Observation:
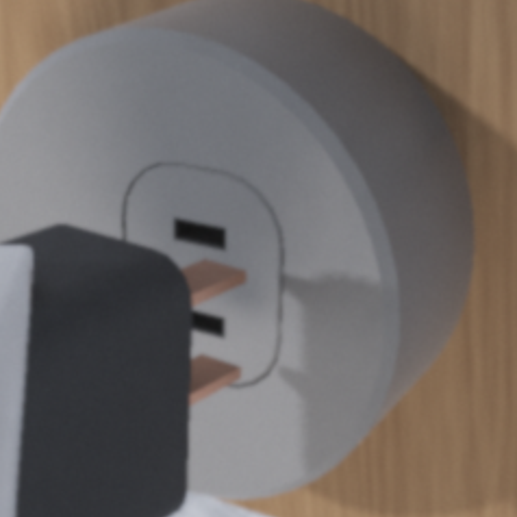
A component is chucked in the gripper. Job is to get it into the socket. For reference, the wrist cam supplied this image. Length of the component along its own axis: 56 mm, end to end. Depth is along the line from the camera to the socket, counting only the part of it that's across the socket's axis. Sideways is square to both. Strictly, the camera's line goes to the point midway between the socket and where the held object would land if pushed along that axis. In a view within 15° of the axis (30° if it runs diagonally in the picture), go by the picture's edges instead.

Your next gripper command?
Tilt the component's back end 7° toward the bottom of the picture and 3° nearer to the camera, pivoting on its leading end. Move the component 6 mm toward the top of the picture and 7 mm further from the camera. Then push it straight in.

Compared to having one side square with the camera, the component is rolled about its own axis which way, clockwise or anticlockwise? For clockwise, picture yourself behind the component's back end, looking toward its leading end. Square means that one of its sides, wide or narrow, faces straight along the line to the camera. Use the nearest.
clockwise
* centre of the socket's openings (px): [199, 279]
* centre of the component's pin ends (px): [225, 318]
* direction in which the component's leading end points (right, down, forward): [0.66, -0.35, 0.67]
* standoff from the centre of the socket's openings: 9 mm
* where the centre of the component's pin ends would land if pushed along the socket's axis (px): [258, 293]
